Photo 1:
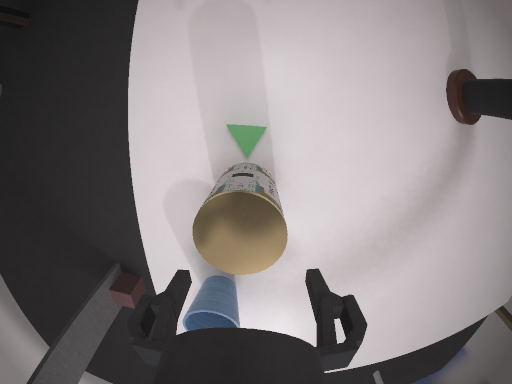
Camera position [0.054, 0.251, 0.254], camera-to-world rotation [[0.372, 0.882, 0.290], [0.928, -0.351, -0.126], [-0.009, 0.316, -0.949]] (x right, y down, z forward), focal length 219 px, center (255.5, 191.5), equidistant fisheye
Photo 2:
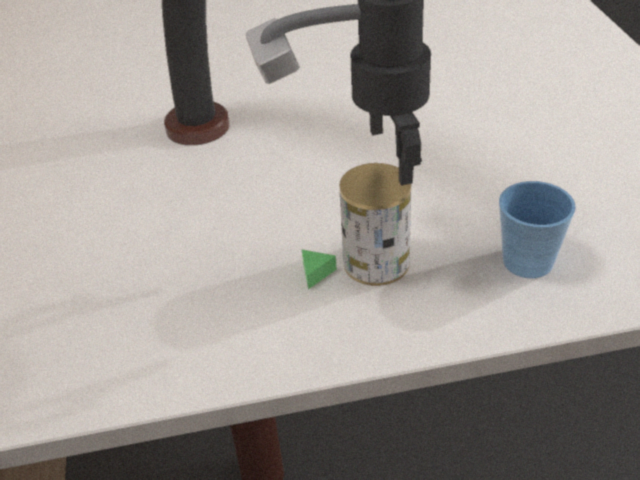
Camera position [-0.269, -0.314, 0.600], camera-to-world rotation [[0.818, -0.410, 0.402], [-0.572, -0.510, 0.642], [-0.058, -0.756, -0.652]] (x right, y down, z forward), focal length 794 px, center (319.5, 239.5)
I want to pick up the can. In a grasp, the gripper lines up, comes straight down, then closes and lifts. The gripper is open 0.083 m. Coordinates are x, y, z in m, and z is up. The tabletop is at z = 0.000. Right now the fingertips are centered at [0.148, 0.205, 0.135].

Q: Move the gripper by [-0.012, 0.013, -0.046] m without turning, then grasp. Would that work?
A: No

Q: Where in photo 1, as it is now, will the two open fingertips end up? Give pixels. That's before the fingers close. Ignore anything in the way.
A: [209, 228] and [305, 226]

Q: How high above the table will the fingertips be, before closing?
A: 0.089 m

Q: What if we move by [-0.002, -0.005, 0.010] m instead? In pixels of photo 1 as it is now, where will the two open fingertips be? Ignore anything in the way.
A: [180, 284] and [301, 285]

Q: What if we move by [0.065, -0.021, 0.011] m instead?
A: [207, 340] and [302, 340]

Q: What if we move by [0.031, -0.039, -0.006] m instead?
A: [174, 305] and [268, 309]

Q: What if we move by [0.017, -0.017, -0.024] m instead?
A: [191, 277] and [286, 278]
